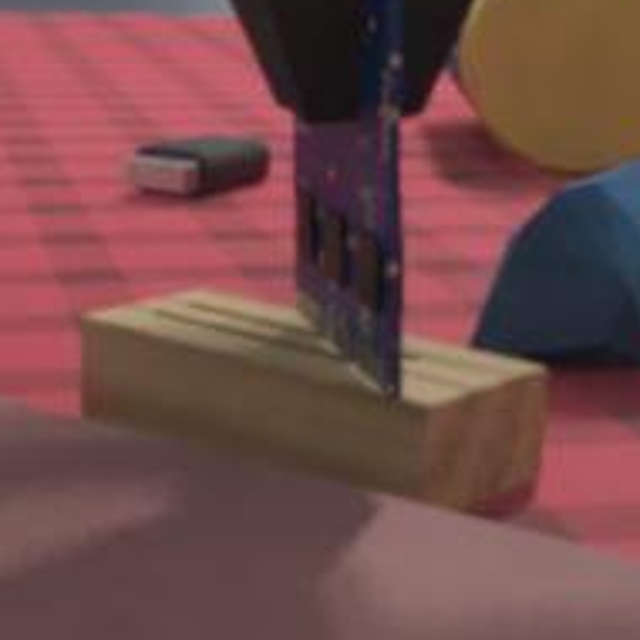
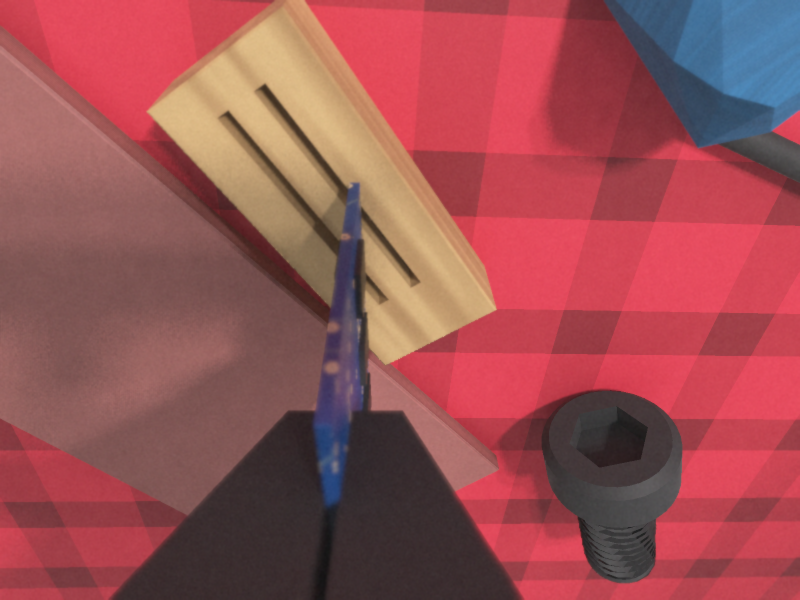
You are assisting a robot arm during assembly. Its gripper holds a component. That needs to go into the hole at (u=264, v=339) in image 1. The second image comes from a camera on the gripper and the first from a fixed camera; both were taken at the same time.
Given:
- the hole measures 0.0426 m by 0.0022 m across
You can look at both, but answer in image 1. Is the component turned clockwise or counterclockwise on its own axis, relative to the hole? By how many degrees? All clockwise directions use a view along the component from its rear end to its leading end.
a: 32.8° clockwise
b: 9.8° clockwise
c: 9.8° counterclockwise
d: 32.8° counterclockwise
a
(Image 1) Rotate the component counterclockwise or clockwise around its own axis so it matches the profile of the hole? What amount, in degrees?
32.8° counterclockwise
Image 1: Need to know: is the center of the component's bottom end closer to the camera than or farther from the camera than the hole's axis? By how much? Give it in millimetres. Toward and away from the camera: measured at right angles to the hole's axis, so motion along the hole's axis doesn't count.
11 mm closer
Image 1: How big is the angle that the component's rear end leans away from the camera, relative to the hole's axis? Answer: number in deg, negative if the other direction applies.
-1.4
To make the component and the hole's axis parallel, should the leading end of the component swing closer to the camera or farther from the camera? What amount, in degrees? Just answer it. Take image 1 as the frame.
1.4° closer
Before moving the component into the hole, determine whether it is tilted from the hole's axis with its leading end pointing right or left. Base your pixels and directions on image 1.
right
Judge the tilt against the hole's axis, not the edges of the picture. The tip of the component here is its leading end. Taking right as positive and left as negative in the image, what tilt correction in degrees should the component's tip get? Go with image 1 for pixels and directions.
-2.2°
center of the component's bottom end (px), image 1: (344, 351)
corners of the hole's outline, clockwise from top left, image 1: (150, 313), (161, 311), (390, 367), (379, 370)
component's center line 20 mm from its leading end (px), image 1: (343, 203)
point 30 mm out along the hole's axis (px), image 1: (267, 123)
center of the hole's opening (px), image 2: (312, 219)
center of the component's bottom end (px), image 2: (360, 288)
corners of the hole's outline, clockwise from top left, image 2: (217, 118), (228, 110), (388, 299), (378, 305)
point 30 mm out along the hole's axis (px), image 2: (294, 338)
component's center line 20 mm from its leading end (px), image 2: (353, 368)
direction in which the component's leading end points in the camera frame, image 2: [0.00, -0.62, 0.78]
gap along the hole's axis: 1 mm
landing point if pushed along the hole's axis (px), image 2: (360, 284)
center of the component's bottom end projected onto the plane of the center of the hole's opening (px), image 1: (344, 362)
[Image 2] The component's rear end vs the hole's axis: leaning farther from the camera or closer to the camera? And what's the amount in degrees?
1.0° farther
